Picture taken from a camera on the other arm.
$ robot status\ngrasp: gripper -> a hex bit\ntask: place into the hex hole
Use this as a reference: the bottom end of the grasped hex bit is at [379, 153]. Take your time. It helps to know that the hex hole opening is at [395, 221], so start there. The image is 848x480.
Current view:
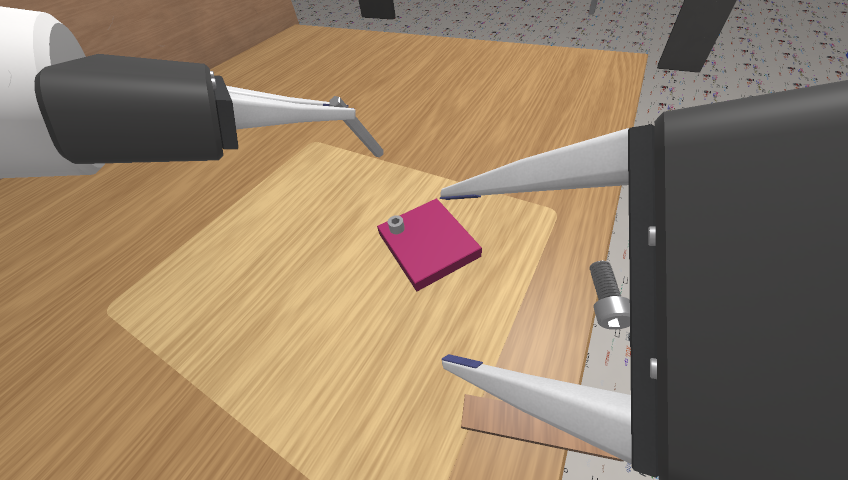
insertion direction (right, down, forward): [0.09, 0.66, 0.75]
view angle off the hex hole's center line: 44 deg
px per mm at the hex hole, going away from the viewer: 0.8
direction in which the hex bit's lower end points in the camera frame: [0.30, 0.29, 0.91]
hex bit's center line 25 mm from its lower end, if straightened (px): [372, 123]
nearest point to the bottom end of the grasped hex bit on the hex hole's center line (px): [379, 153]
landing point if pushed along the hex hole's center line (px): [395, 220]

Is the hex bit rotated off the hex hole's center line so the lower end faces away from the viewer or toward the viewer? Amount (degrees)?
20 deg away

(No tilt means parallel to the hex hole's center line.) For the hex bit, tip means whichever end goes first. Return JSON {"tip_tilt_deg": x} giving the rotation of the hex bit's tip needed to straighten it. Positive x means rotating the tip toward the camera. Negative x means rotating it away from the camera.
{"tip_tilt_deg": 20}

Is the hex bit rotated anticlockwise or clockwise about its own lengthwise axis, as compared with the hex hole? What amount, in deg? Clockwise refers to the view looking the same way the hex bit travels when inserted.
Unclear from this view: somewhere between 19 deg clockwise and 19 deg anticlockwise. A closer look or another angle would help.

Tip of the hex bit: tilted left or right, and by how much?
Right by 18°
